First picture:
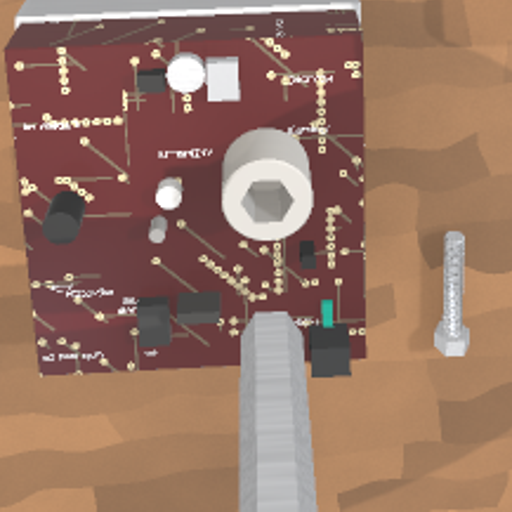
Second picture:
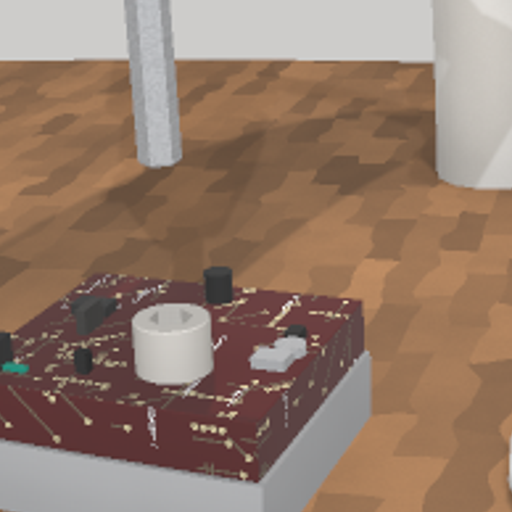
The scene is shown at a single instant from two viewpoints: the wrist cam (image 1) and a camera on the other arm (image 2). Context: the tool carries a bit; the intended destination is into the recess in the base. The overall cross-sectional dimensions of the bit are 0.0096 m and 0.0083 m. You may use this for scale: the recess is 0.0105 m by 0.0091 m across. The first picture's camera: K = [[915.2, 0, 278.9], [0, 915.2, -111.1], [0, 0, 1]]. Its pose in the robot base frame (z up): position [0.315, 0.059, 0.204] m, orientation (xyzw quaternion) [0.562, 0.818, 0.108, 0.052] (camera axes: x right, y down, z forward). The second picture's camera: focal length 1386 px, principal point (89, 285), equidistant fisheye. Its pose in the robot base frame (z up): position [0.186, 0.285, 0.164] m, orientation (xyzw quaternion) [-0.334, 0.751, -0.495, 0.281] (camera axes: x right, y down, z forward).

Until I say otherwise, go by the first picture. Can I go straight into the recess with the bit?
Yes. It's lined up and straight, so push it straight in.
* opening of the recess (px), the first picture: (267, 201)
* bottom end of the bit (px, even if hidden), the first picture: (271, 332)
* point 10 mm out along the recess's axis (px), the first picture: (268, 232)
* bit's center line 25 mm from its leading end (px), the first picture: (276, 469)
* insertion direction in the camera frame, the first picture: [-0.04, -0.24, 0.97]
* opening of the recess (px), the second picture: (170, 317)
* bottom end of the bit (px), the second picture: (160, 162)
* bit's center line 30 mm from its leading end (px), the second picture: (149, 26)
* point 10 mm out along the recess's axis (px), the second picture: (167, 275)
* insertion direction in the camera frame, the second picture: [0.09, 0.93, 0.35]
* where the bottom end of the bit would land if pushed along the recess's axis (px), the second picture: (172, 317)
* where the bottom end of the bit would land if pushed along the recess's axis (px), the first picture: (266, 200)
